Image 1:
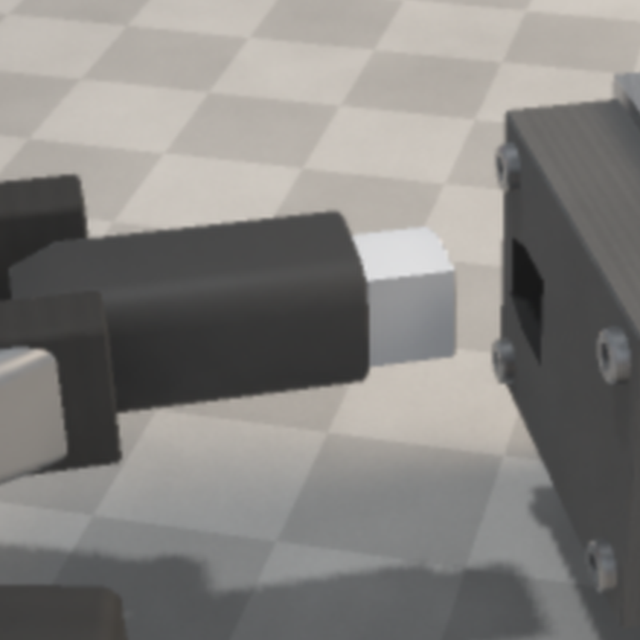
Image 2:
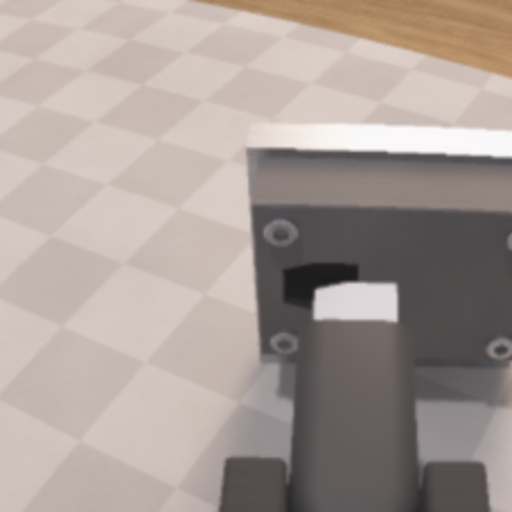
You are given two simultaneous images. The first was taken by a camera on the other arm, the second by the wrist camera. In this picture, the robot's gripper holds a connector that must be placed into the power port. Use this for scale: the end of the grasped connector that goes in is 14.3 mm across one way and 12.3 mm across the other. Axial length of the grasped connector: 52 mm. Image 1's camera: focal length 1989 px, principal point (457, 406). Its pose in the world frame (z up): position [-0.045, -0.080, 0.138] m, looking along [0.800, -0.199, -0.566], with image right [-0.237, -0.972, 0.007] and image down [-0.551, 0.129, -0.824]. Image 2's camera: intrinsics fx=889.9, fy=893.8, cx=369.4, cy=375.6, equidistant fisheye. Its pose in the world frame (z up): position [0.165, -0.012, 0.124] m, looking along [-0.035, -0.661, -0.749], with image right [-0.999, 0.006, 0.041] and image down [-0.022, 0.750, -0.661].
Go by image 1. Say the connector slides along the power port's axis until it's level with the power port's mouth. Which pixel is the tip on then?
(542, 272)
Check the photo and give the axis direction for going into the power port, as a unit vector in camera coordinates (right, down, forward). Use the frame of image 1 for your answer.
[0.97, -0.13, 0.20]
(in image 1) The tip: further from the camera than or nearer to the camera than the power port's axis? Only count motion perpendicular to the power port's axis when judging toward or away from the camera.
nearer
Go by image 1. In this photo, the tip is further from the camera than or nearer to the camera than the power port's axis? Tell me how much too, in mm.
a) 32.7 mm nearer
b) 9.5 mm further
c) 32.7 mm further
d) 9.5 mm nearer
d
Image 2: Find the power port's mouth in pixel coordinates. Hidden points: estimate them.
(320, 287)
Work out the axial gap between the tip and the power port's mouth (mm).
13.0 mm
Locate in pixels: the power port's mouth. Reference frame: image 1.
(526, 295)
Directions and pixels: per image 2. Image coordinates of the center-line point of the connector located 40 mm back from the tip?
(353, 490)
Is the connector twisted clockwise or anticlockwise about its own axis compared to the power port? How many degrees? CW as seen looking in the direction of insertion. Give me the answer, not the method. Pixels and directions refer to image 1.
0 degrees
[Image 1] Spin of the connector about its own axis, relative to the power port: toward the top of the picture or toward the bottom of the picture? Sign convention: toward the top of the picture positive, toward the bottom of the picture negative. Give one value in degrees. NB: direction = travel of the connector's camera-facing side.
0
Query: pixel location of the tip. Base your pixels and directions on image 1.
(441, 284)
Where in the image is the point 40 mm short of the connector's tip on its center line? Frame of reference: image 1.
(118, 323)
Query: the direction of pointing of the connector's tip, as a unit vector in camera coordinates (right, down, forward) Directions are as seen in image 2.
[-0.01, -0.75, 0.66]
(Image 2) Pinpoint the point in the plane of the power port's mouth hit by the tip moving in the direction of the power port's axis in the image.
(355, 260)
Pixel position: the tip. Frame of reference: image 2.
(354, 307)
